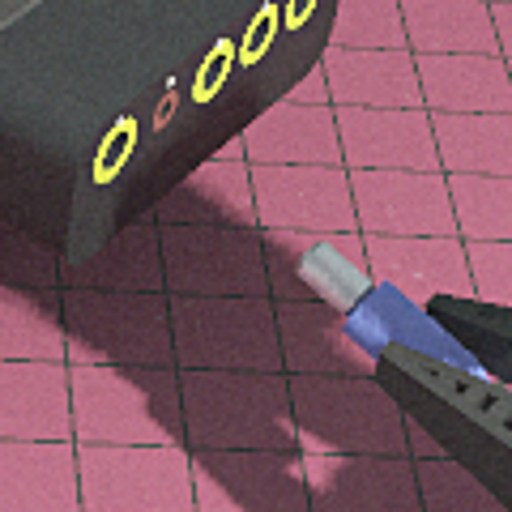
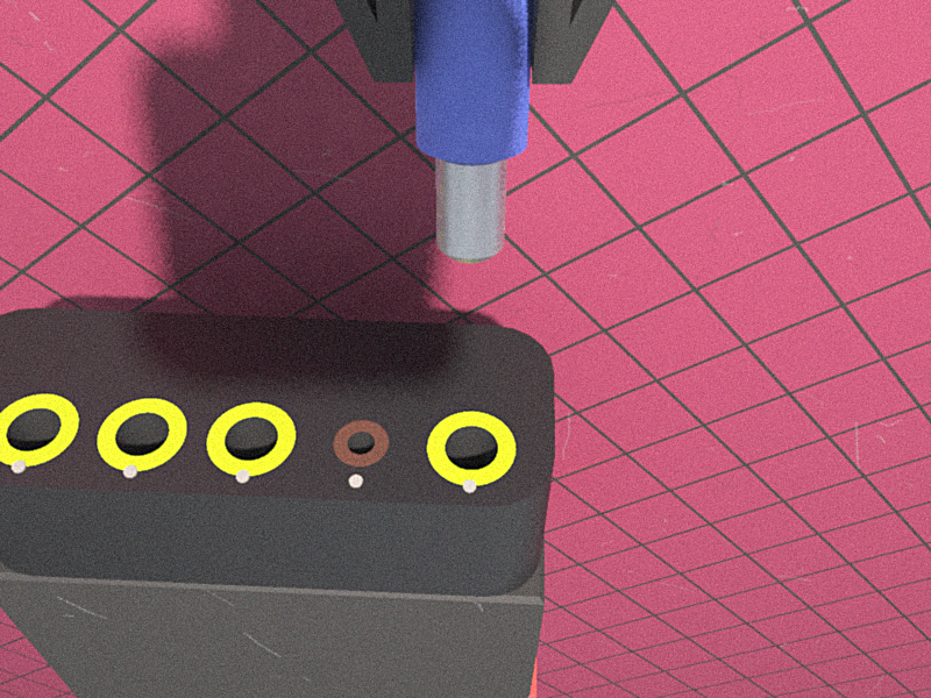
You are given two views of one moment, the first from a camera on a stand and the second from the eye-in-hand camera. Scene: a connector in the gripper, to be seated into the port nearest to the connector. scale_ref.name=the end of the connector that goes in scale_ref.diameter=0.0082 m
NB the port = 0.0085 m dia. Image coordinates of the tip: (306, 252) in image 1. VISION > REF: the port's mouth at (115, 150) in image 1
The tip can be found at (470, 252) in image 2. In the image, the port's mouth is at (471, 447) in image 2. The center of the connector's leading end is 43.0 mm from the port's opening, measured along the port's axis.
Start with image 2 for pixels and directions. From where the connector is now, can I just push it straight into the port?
Not yet. Swing the connector's tail end 18° to the near side, pivoting on its tip. Shift the connector 1 mm right. Then push it straight in.
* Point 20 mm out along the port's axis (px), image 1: (201, 197)
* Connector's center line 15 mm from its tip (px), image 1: (368, 308)
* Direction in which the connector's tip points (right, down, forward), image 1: [-0.73, -0.63, 0.26]
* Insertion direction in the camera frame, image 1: [-0.80, -0.39, 0.45]
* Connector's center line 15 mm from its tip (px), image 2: (471, 133)
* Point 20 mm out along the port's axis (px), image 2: (473, 368)
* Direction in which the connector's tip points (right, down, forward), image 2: [-0.01, 0.84, 0.55]
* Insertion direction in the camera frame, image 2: [0.00, 0.62, 0.78]
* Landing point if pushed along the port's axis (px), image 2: (467, 447)
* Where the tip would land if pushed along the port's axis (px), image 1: (116, 149)
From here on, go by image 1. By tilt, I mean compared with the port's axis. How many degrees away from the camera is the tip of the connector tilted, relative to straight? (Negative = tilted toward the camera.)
-13°
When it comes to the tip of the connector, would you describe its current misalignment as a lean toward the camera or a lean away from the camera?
Toward
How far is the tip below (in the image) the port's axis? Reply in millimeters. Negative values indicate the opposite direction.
0
